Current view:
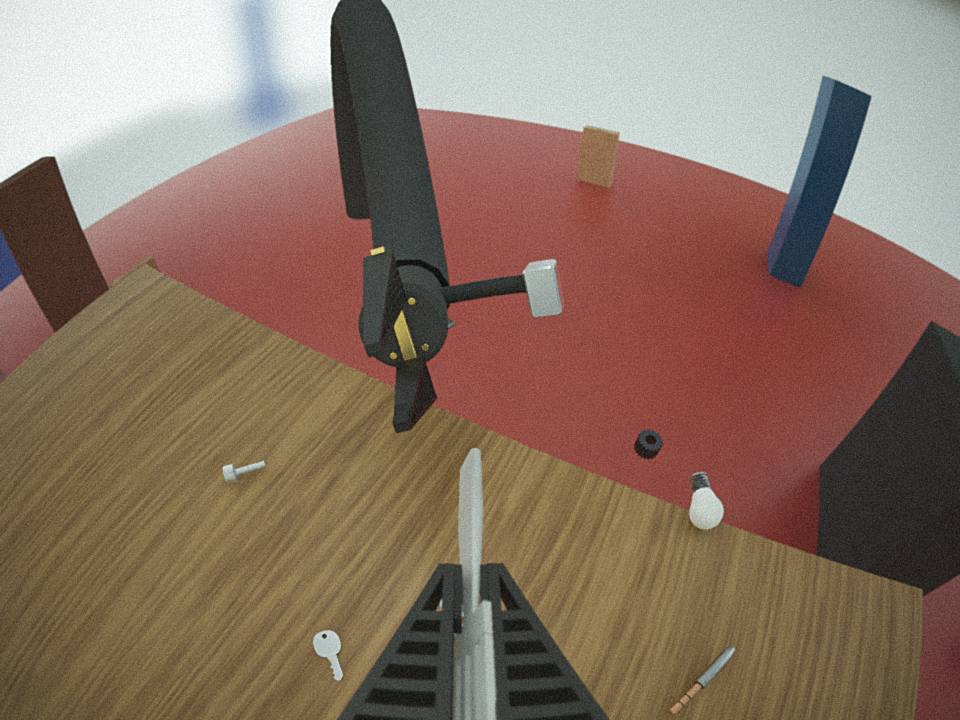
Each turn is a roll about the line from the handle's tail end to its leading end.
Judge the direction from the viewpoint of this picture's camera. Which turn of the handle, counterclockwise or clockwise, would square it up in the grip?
counterclockwise

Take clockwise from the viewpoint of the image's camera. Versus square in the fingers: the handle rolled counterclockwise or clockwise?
clockwise
